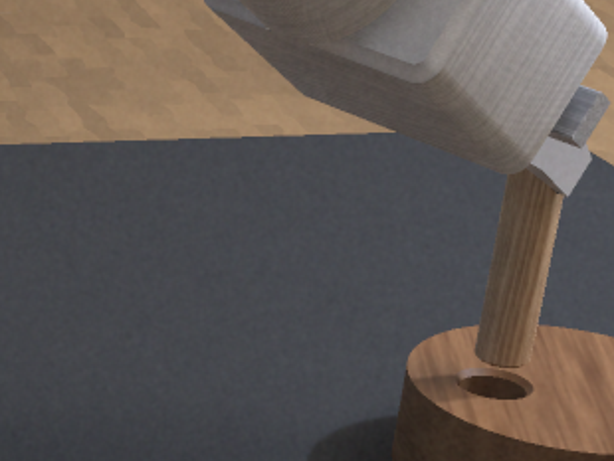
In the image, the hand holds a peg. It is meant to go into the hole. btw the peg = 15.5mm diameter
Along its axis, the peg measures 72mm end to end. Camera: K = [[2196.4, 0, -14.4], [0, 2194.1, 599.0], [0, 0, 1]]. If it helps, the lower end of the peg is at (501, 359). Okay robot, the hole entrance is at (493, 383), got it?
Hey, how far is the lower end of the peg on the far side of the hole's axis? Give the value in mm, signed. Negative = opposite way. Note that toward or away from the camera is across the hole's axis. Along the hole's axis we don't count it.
0.9

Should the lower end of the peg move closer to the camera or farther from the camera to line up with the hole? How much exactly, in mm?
0.9 mm closer

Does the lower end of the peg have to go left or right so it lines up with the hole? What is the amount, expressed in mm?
0.8 mm left

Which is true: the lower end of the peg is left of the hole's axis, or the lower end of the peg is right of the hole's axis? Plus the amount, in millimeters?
0.8 mm right
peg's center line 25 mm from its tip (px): (518, 274)
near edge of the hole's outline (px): (491, 396)
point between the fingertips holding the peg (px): (546, 165)
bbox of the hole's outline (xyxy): [460, 370, 527, 397]
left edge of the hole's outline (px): (460, 378)
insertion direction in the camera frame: [-0.07, 0.87, 0.49]
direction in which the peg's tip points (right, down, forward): [-0.07, 0.87, 0.49]

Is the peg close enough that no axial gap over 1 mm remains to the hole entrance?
no
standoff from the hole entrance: 7.2 mm
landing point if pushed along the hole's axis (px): (496, 382)
